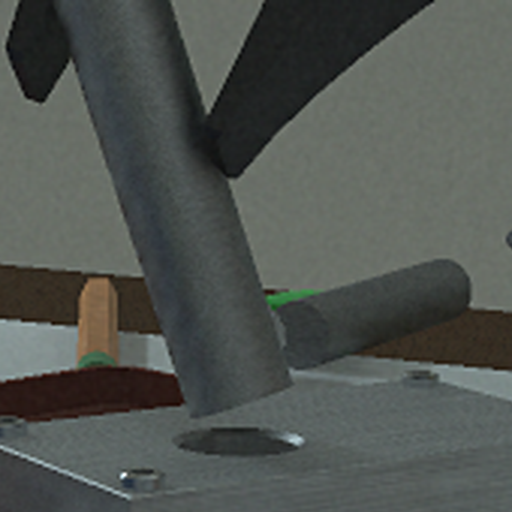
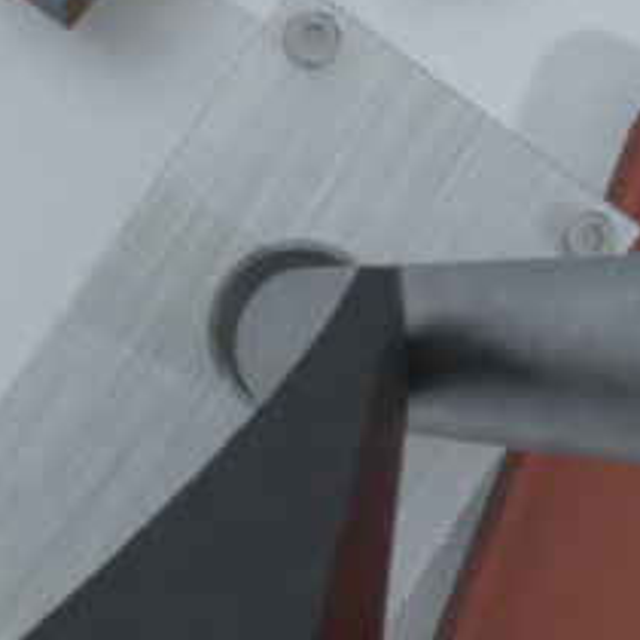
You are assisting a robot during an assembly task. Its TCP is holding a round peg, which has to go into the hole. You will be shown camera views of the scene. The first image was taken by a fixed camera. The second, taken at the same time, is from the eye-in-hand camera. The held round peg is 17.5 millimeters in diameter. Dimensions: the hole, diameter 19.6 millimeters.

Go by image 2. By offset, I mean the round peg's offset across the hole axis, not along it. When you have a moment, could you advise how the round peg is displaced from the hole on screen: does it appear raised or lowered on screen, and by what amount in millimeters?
Lowered, 1 mm
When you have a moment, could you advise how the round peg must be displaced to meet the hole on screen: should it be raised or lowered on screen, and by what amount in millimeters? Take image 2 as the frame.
Raised, 1 mm
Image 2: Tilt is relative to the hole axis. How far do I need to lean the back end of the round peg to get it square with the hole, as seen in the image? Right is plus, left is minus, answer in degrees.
-20°
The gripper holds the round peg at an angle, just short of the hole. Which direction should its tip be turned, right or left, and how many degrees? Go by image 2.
Right, 20 degrees
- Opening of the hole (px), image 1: (238, 441)
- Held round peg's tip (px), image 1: (242, 401)
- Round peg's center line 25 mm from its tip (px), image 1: (192, 250)
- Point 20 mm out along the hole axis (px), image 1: (240, 317)
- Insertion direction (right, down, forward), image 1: [-0.02, 0.94, 0.35]
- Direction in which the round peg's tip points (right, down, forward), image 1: [0.31, 0.92, 0.23]
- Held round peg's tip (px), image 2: (306, 343)
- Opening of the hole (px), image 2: (300, 330)
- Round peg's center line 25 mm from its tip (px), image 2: (416, 348)
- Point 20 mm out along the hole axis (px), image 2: (319, 335)
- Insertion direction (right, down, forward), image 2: [-0.29, -0.01, 0.96]
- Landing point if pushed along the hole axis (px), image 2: (301, 341)
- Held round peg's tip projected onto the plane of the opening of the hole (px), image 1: (241, 439)
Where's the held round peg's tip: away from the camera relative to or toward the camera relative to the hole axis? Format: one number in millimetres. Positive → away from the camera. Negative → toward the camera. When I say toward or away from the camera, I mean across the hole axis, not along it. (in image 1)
1
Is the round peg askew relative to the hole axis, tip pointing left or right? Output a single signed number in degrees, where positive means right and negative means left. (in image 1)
19
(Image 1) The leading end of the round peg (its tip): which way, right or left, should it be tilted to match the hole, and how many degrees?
Left, 19°
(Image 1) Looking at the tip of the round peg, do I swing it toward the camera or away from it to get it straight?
Away
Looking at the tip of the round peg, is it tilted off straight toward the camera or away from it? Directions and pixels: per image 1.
Toward
